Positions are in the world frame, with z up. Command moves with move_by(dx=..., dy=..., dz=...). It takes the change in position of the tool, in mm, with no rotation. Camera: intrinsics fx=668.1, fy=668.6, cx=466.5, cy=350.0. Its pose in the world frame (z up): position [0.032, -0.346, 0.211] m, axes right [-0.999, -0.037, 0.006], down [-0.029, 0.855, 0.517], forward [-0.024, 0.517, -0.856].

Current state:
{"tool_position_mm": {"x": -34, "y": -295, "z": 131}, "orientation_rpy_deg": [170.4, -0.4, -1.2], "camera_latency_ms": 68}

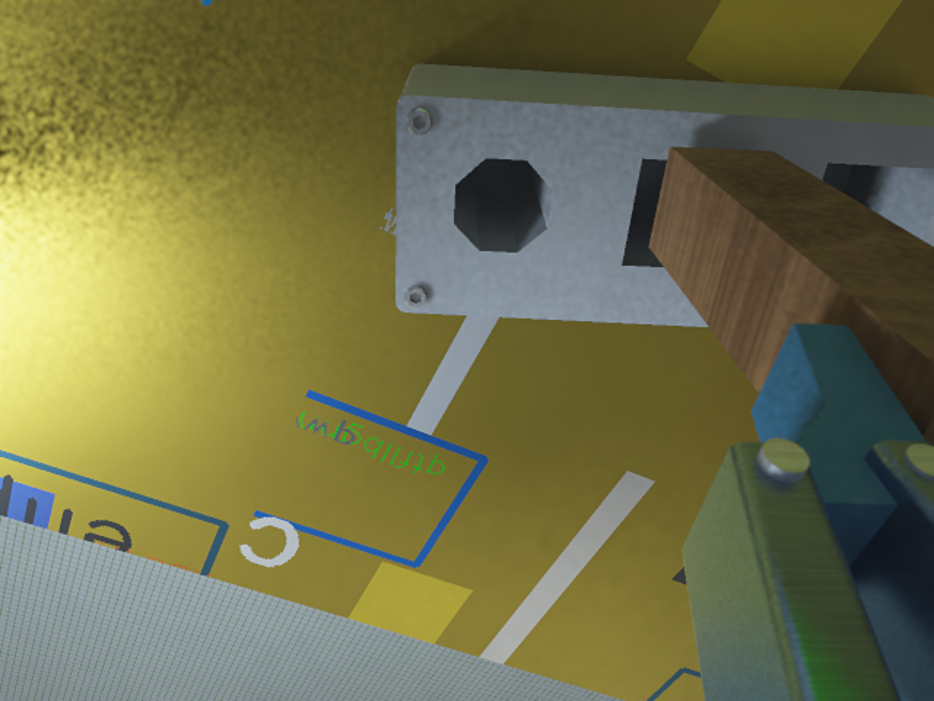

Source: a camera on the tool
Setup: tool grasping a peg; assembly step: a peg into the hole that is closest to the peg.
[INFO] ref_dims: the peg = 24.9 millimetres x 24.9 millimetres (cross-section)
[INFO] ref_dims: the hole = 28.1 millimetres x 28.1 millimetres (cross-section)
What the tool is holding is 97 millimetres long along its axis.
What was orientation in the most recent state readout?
[170.4, -0.4, -1.2]
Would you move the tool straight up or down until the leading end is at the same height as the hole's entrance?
move_by(dx=0, dy=0, dz=-5)
